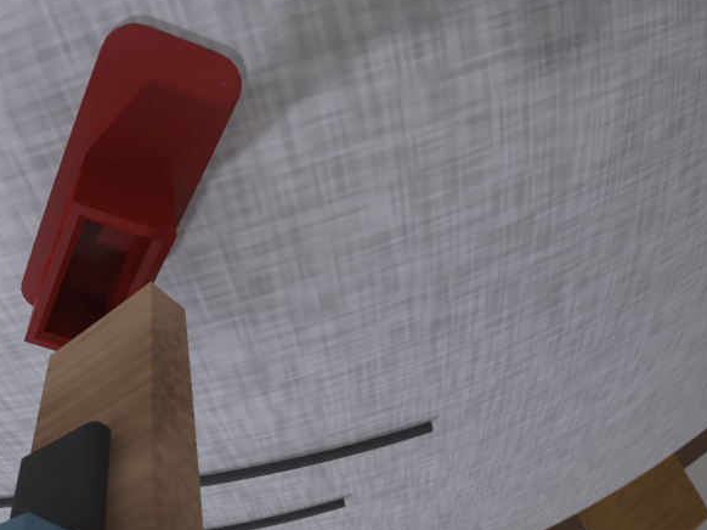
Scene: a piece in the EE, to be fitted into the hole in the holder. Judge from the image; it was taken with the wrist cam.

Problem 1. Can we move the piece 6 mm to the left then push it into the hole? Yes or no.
No. Swing the piece's tail end 2° further from the camera, pivoting on its tip. Roll it 25° anticlockwise, as seen from its tail end. Then make that move, and slide it straight in.
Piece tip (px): (114,334)
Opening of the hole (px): (93,294)
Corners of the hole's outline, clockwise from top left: (85,223), (152,244), (100,353), (42,335)
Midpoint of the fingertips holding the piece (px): (98,461)
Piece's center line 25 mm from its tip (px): (108,413)
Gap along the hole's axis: 12 mm
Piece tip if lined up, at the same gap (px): (88,327)
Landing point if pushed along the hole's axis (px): (117,301)
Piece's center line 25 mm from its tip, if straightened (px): (107,416)
